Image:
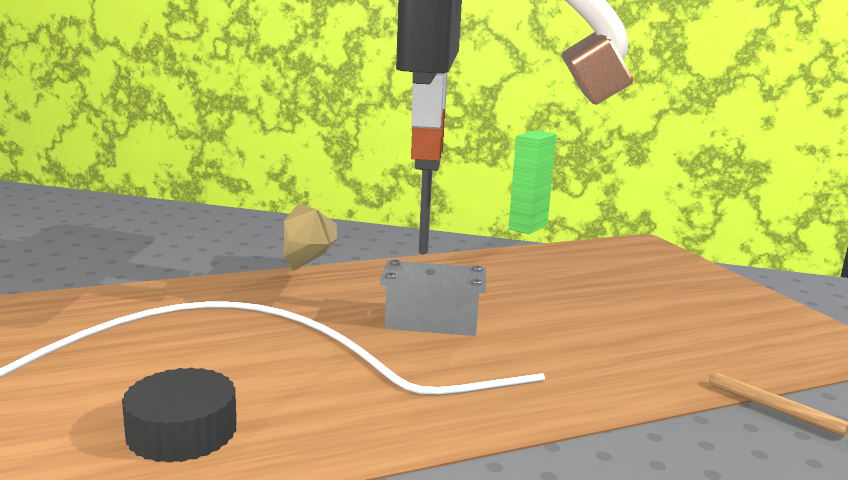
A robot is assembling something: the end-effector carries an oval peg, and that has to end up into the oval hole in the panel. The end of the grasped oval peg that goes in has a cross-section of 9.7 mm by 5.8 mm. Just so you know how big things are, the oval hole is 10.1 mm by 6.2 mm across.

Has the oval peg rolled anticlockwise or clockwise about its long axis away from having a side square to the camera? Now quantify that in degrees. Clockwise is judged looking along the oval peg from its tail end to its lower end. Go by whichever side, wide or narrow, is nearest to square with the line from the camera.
Can't tell exactly from this view: somewhere between 21° clockwise and 8° anticlockwise. A closer look or another angle would help.

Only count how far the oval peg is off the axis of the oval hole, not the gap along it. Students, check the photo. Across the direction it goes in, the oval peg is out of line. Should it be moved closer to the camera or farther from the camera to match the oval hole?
Closer

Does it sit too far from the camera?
Yes.

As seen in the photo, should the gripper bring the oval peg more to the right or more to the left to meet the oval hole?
It should bring it more to the right.

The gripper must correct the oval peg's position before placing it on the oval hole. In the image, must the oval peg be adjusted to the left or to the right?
To the right

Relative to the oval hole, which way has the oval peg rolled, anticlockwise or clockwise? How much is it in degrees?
Hard to tell from this view: somewhere between 11° clockwise and 18° anticlockwise. I'd look again from closer, or from another side.

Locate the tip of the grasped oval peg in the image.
[423, 251]

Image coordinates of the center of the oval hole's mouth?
[430, 272]

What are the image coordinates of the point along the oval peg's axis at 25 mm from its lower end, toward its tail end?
[425, 211]

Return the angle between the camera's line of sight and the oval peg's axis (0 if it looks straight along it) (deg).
70°

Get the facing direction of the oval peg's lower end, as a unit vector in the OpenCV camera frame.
[-0.04, 0.94, 0.33]

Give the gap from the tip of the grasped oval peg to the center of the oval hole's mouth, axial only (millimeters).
12 mm

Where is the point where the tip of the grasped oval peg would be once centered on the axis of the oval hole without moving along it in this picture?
[431, 253]

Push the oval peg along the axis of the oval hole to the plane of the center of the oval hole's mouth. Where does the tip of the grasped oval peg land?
[422, 270]

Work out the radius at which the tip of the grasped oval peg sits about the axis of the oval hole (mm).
5 mm
